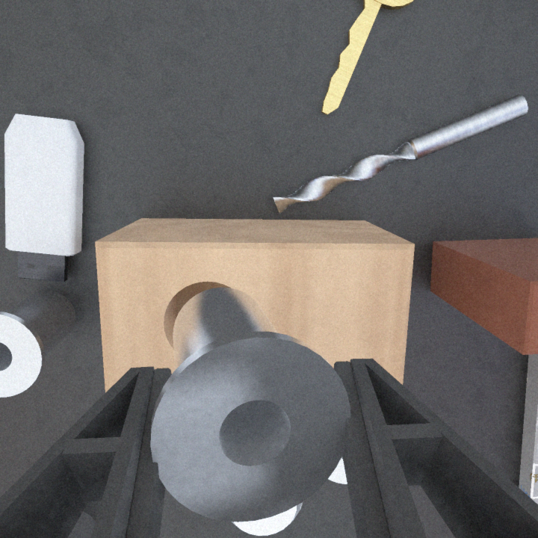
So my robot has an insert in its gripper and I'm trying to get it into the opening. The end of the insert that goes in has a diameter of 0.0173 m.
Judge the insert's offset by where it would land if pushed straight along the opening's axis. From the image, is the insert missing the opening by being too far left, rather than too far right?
No

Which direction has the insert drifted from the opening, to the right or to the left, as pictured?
It has drifted to the right.

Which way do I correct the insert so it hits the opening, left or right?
left

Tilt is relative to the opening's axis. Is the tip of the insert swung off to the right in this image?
No.

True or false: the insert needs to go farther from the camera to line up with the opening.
True

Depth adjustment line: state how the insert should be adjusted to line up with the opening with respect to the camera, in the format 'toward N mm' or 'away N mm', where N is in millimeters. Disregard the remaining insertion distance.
away 6 mm
